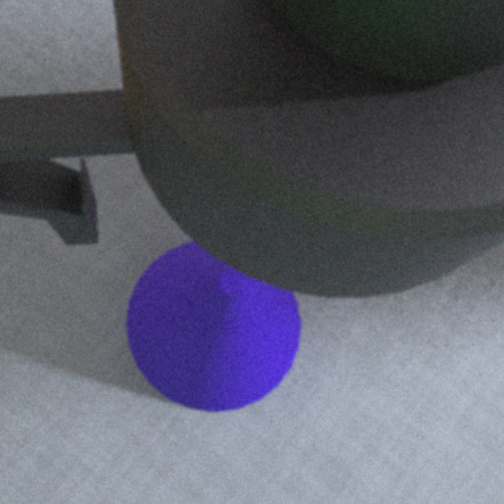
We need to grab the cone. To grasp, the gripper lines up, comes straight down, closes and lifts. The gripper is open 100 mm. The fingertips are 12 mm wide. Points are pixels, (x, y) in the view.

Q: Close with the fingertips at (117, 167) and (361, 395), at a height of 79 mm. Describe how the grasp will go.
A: The fingers miss it, and close on air.
